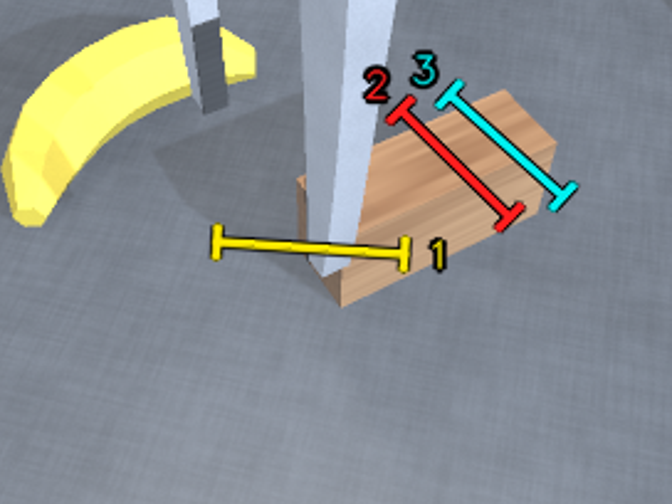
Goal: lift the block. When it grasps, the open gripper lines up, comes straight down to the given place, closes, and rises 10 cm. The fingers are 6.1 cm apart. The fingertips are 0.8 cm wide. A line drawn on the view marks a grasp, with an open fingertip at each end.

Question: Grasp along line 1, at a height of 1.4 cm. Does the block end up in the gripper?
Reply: No
